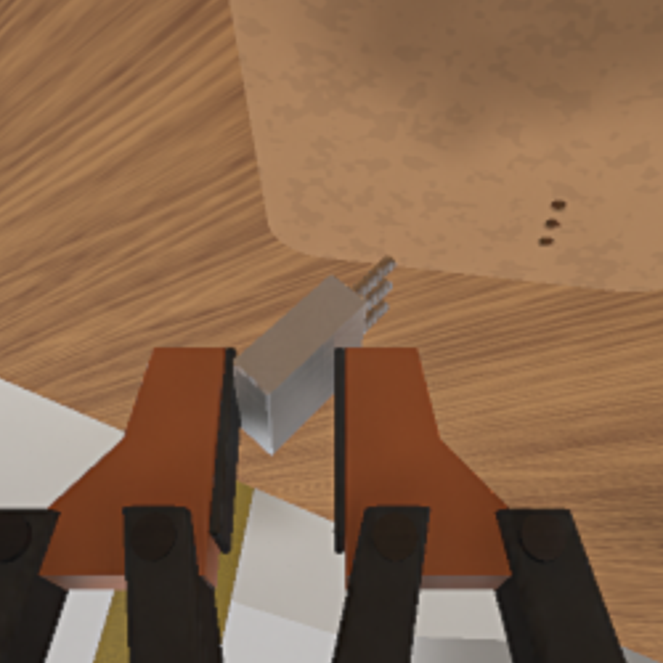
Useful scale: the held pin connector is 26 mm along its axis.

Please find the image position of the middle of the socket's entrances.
x=552, y=224
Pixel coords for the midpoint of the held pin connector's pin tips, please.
x=387, y=283
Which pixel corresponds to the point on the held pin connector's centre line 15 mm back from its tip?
x=313, y=353
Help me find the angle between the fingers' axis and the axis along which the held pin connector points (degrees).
42.4
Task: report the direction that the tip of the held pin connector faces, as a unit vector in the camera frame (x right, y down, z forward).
[0.66, -0.53, 0.53]
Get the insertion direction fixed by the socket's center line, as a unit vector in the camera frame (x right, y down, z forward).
[0.15, -0.78, 0.60]
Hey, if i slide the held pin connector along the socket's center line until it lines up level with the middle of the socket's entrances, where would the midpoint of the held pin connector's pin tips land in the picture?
x=400, y=176
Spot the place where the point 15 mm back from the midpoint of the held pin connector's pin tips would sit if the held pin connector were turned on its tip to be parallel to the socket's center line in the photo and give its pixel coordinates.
x=374, y=385
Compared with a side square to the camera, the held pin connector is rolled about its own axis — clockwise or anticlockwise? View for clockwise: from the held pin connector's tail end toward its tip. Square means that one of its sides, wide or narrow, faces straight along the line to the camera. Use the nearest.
anticlockwise
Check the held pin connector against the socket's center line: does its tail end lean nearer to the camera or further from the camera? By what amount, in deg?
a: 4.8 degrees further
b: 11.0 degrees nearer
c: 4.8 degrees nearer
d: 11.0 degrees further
b
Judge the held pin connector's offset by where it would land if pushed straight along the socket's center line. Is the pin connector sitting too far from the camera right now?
No
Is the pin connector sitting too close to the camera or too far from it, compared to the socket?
Too close
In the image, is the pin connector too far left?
Yes
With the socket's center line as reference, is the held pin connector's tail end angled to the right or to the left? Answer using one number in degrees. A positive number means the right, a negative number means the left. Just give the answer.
-32.2
